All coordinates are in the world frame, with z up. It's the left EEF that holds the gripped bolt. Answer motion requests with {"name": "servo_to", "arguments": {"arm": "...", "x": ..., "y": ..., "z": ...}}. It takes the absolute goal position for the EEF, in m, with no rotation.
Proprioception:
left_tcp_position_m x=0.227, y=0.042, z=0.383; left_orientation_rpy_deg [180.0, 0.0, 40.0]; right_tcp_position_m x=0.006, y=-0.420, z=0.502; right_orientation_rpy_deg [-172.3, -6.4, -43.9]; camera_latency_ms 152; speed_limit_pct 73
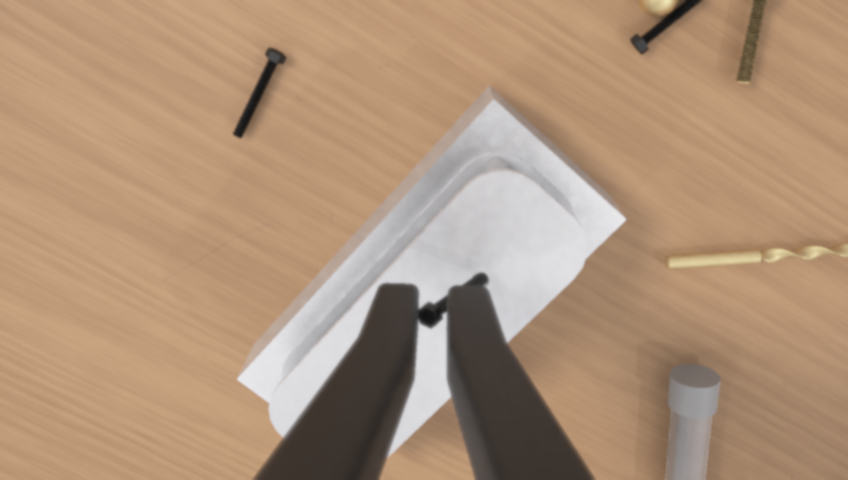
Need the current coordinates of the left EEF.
x=0.227, y=0.042, z=0.383
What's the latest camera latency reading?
152 ms
